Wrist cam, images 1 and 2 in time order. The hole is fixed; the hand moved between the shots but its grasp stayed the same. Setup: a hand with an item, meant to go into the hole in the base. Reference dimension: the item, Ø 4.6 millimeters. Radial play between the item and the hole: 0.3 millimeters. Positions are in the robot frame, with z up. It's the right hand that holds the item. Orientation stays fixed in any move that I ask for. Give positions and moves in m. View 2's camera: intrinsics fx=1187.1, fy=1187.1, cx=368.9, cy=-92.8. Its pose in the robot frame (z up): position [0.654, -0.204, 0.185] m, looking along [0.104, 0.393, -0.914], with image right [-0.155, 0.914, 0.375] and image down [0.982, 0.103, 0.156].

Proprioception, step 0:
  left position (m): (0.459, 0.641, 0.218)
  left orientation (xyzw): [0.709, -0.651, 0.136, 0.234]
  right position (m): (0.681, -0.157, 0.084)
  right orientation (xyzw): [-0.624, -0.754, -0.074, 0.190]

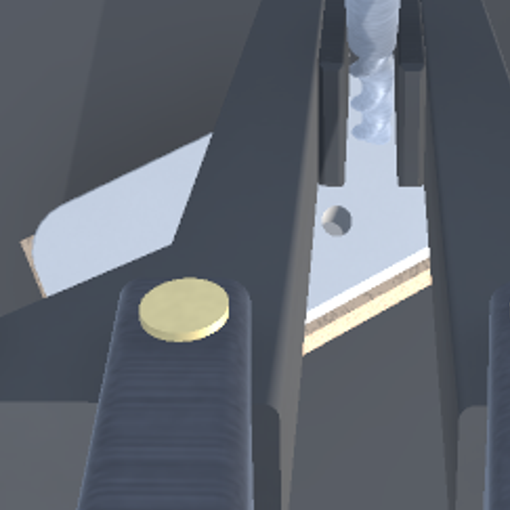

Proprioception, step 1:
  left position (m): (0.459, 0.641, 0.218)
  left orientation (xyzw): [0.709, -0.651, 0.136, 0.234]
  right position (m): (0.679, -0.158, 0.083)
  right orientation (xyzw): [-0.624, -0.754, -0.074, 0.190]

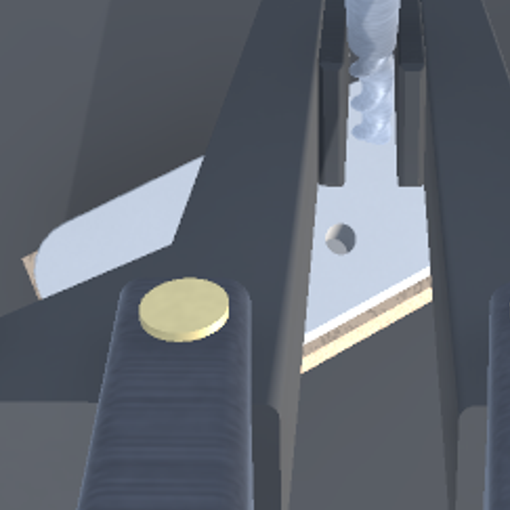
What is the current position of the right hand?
(0.679, -0.158, 0.083)

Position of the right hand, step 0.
(0.681, -0.157, 0.084)

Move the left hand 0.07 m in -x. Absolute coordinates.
(0.389, 0.641, 0.218)

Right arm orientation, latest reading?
[-0.624, -0.754, -0.074, 0.190]
